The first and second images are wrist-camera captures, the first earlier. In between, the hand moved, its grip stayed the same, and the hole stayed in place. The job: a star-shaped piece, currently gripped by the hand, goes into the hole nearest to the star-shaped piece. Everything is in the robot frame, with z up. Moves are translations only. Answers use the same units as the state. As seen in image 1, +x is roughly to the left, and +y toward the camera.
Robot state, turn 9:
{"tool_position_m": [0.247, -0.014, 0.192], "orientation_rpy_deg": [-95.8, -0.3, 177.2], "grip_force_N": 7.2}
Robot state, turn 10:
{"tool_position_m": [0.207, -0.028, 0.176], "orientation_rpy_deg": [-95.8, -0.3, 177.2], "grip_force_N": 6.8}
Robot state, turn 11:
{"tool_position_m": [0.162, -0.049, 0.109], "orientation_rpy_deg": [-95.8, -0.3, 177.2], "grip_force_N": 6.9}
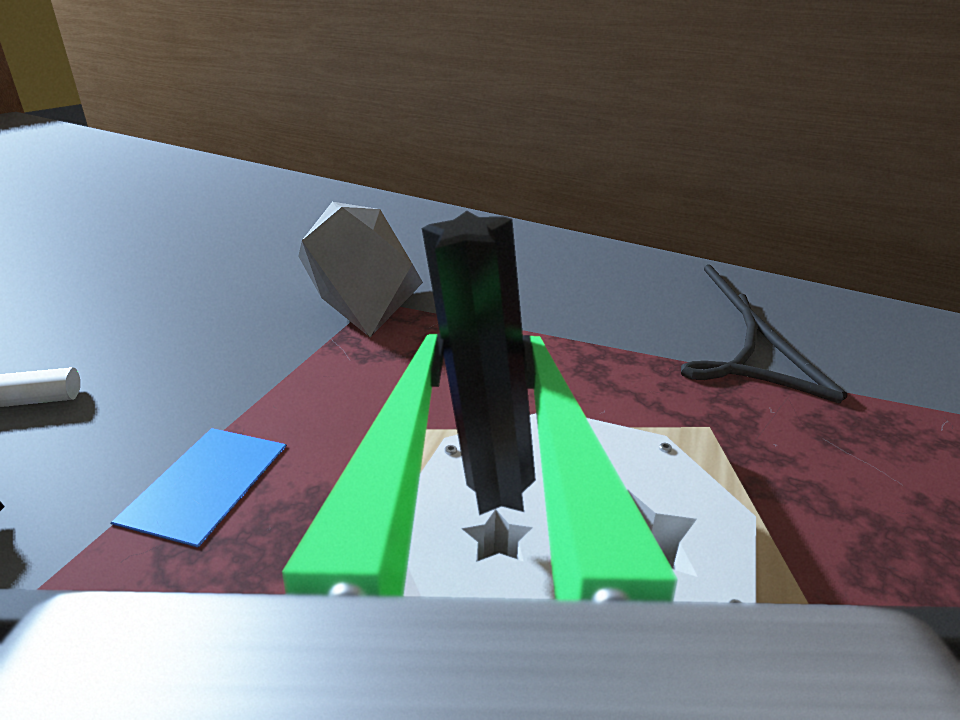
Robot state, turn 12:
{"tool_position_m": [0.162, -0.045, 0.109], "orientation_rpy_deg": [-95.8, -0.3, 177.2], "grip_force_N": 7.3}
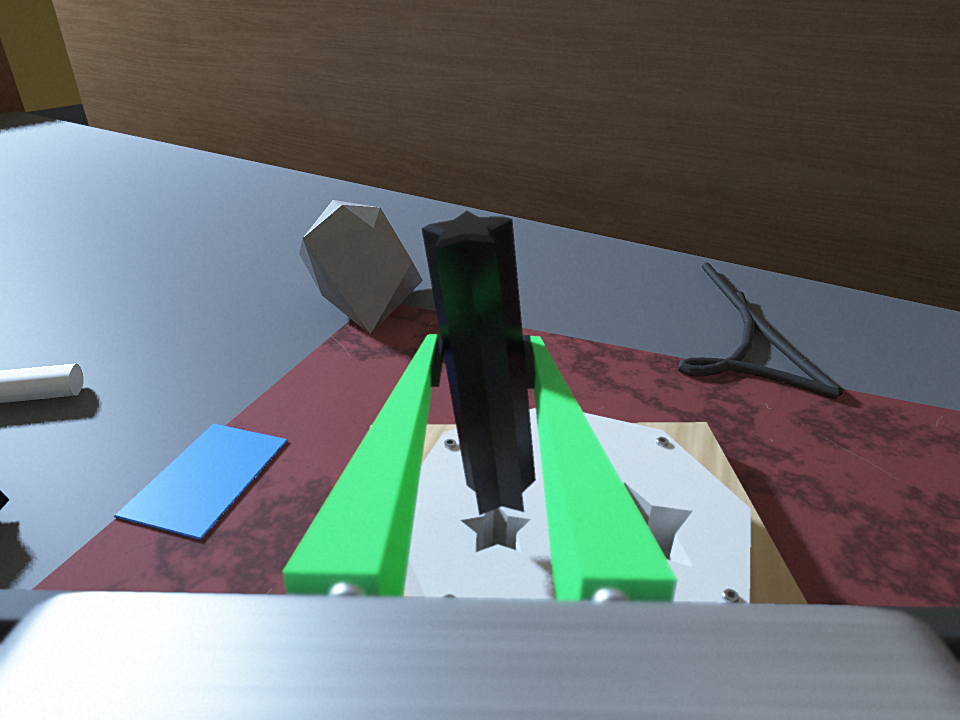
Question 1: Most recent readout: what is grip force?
7.3 N
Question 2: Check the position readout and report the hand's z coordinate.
0.109
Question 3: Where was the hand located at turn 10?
[0.207, -0.028, 0.176]
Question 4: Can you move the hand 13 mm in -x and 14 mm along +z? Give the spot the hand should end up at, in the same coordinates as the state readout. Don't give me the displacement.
[0.149, -0.045, 0.123]
